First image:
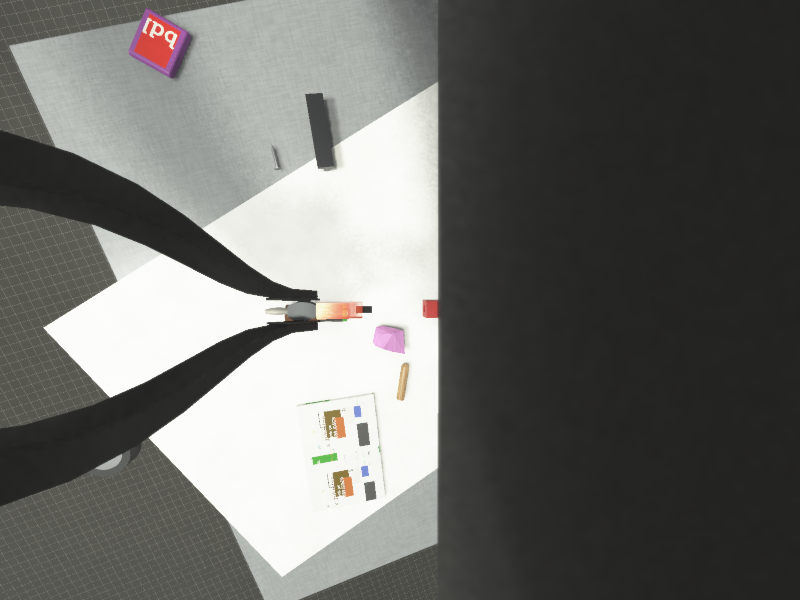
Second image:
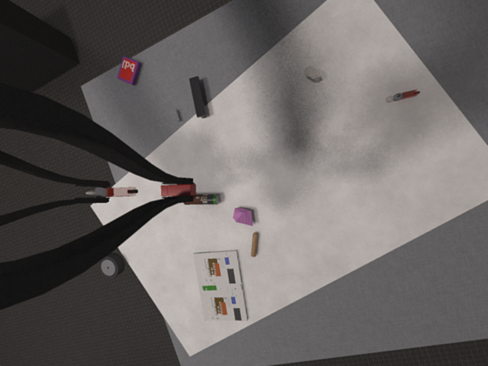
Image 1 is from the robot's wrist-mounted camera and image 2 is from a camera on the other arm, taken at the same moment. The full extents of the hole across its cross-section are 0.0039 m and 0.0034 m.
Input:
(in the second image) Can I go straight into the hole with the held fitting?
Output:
Yes. It's lined up and straight, so guide it straight in.

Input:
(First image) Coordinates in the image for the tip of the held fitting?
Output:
(372, 309)

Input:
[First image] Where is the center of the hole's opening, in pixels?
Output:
(424, 308)

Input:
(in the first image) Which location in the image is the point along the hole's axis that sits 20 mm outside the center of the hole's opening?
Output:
(382, 309)

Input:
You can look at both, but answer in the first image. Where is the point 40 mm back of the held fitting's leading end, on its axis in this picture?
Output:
(282, 311)

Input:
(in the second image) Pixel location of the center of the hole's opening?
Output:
(164, 190)

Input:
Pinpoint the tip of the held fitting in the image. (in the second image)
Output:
(136, 191)

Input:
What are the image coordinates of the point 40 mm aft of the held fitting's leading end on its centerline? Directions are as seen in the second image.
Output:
(95, 192)

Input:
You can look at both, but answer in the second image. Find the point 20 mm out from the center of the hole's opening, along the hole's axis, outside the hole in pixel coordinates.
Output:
(142, 191)

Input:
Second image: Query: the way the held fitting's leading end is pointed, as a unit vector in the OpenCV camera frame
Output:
[0.98, -0.04, -0.22]

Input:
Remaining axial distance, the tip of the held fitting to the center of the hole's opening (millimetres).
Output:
24.9 mm

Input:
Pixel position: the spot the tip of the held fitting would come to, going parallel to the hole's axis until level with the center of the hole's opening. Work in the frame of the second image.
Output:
(164, 190)

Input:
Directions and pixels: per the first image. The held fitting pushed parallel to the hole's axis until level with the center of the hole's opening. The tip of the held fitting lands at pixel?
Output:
(424, 308)
